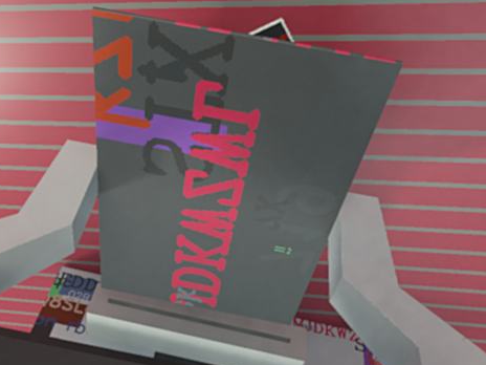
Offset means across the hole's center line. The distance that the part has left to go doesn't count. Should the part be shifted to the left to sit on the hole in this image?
No

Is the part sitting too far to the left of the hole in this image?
Yes

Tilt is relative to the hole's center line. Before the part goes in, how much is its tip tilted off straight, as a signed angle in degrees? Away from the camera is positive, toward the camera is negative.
+3°

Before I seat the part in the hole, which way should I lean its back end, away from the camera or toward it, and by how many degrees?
Away from the camera, by 3 degrees.

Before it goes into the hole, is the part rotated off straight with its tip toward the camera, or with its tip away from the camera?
It's rotated with its tip away from the camera.

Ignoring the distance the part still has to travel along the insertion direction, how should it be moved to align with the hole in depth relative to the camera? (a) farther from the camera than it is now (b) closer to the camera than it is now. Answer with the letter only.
a
